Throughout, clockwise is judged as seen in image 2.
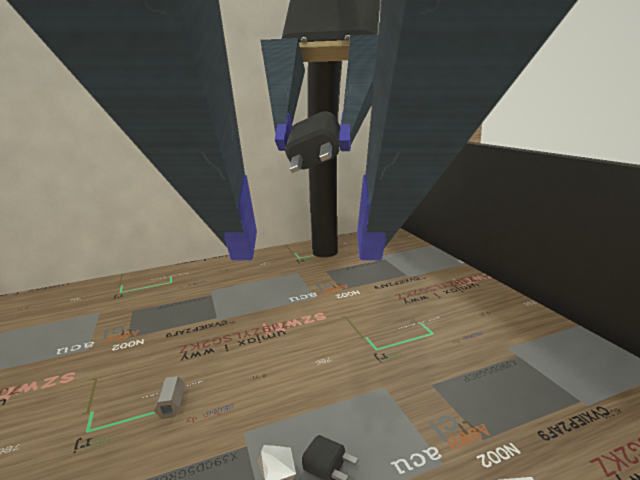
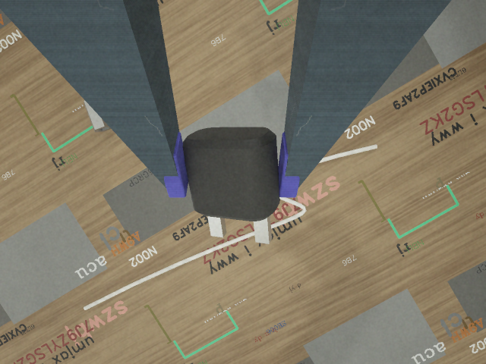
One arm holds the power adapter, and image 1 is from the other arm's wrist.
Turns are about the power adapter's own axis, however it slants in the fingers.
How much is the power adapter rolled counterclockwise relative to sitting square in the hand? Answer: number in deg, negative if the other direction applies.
-21
